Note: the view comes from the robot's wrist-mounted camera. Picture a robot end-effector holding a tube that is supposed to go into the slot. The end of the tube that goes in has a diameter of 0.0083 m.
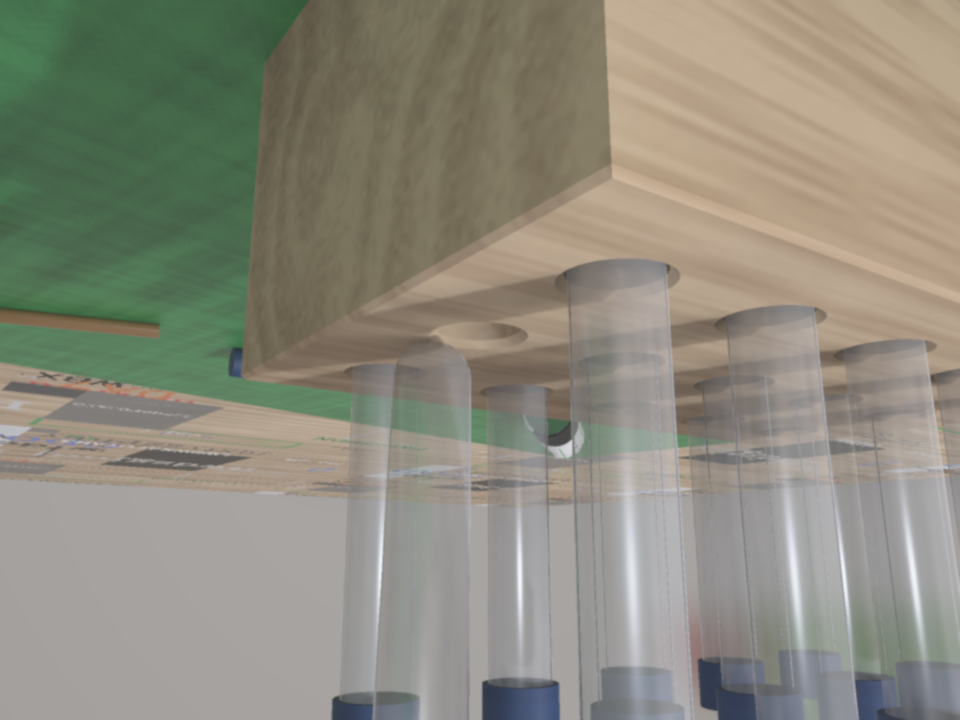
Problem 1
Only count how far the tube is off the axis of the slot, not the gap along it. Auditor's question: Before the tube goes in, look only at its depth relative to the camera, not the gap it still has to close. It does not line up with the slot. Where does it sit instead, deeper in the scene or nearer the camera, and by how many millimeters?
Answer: Deeper in the scene, 3 mm
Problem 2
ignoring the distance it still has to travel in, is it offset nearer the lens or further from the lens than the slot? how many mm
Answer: further from the lens, 3 mm
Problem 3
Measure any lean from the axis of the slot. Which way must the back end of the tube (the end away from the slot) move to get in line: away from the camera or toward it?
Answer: Away from the camera
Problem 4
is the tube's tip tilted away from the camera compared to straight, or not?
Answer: yes
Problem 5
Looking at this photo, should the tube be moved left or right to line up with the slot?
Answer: It should be moved right.
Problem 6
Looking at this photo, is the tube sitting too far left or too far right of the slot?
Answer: It's sitting too far left.
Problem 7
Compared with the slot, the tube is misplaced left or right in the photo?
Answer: Left
